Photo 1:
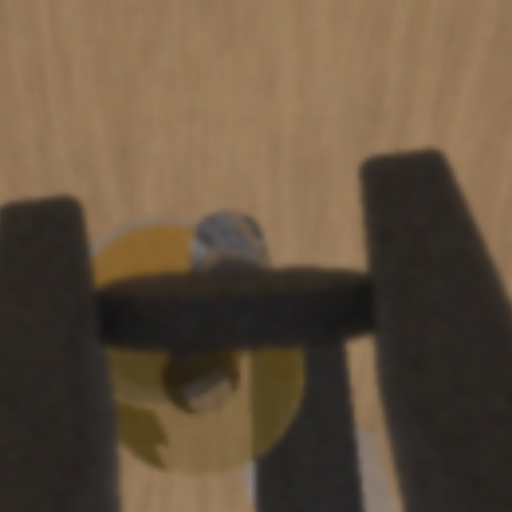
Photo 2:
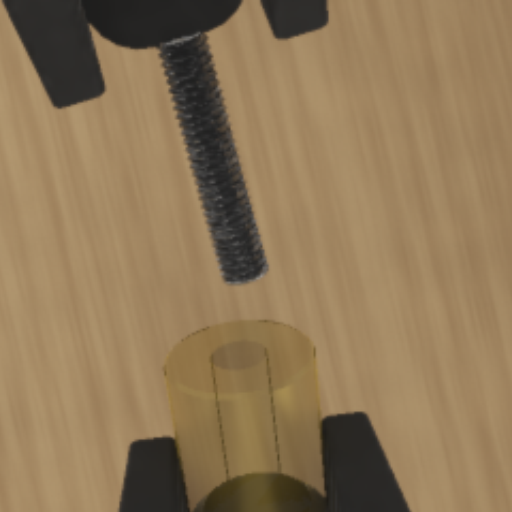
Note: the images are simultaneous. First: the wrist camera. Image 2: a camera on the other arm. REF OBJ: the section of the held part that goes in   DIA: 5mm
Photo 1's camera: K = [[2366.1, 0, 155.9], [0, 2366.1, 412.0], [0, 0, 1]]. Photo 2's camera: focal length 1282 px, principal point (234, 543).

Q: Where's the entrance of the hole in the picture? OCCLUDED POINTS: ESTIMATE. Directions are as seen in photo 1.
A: (200, 377)
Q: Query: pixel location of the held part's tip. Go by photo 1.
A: (227, 245)
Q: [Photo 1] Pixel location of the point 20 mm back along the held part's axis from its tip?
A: (232, 285)
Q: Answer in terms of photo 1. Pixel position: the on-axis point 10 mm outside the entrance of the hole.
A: (223, 416)
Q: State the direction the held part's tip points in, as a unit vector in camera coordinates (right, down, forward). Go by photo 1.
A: [0.01, -0.19, 0.98]
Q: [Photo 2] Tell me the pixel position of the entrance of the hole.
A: (238, 355)
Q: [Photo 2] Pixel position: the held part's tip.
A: (246, 275)
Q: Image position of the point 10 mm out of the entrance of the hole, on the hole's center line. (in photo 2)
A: (226, 258)
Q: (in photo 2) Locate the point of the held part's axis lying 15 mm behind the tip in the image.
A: (205, 128)
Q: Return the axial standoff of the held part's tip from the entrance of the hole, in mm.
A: 3.2
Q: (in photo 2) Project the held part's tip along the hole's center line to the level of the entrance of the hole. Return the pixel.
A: (249, 304)
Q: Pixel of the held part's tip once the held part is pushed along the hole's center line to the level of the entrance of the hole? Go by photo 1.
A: (220, 235)
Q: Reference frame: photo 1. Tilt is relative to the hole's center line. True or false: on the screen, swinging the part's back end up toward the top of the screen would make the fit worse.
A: True
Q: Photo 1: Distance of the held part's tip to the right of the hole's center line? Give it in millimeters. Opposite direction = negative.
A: +1.3
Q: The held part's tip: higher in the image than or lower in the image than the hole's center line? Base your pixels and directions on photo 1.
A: higher
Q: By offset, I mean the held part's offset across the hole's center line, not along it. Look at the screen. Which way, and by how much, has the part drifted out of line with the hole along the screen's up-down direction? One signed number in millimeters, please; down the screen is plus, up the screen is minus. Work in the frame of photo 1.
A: -10.0 mm
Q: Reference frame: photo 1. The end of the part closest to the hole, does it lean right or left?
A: It leans right.
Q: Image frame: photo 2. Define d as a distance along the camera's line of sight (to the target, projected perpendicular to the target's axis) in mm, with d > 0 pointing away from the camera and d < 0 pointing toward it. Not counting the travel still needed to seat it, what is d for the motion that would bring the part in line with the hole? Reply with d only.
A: -9.9
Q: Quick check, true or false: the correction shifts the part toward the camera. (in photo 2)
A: True
